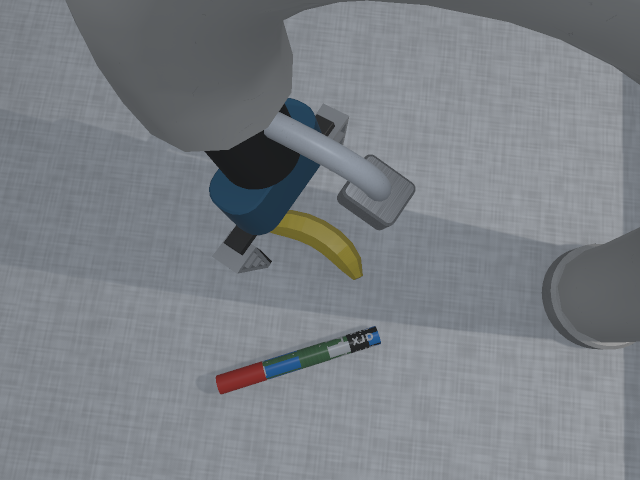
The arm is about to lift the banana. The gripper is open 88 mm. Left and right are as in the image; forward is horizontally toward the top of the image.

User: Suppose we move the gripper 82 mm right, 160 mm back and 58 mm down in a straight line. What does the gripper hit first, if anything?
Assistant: The table
